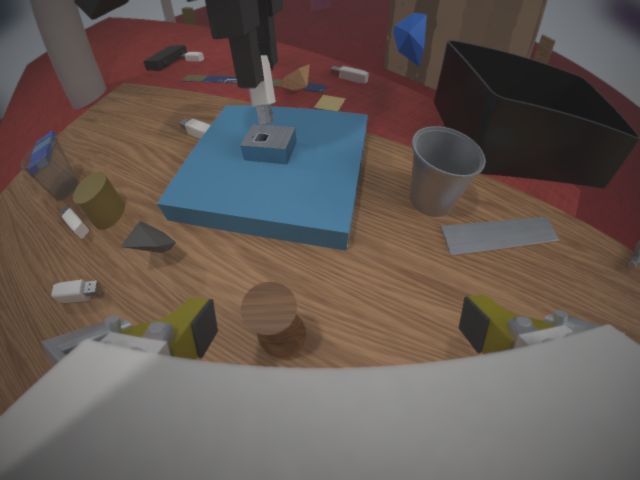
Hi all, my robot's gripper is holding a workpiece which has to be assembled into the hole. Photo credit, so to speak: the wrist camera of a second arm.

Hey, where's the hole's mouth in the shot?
(261, 137)
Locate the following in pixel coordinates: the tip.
(267, 123)
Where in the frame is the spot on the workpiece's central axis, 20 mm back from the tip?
(261, 92)
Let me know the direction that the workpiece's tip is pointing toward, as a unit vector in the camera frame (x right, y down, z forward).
[0.12, 0.86, 0.49]
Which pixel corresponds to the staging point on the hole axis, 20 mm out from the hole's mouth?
(257, 112)
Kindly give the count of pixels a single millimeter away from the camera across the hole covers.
0.9
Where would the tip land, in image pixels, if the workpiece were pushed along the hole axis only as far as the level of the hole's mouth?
(269, 139)
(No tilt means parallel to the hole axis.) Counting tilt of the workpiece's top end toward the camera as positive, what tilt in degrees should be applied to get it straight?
25°
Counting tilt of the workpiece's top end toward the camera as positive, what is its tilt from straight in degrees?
-25°
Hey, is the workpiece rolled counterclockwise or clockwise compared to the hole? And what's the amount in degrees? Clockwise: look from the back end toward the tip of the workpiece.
Unclear from this view: somewhere between 6 degrees clockwise and 28 degrees counterclockwise. I'd look again from closer, or from another side.
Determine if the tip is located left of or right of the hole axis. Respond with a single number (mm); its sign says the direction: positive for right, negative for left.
4.9
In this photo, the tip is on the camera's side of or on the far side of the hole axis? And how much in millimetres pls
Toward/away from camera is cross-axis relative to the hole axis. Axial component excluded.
Camera's side, 3.8 mm
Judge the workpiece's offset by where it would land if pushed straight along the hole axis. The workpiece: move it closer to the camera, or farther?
Farther
